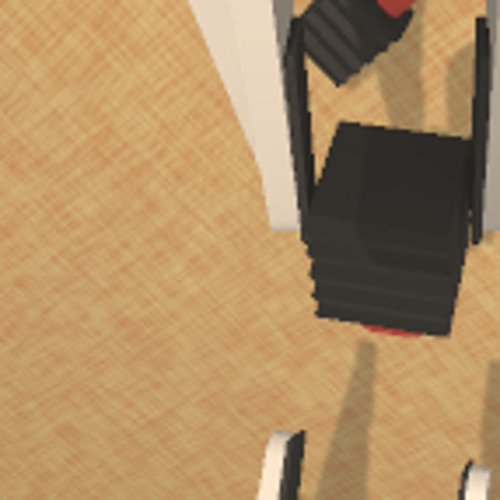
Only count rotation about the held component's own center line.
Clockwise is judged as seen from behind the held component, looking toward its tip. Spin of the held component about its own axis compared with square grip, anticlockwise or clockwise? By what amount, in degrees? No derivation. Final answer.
11° clockwise

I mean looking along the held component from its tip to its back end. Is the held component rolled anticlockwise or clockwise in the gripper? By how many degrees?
11° anticlockwise

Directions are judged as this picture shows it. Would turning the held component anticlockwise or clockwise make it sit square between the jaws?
Anticlockwise
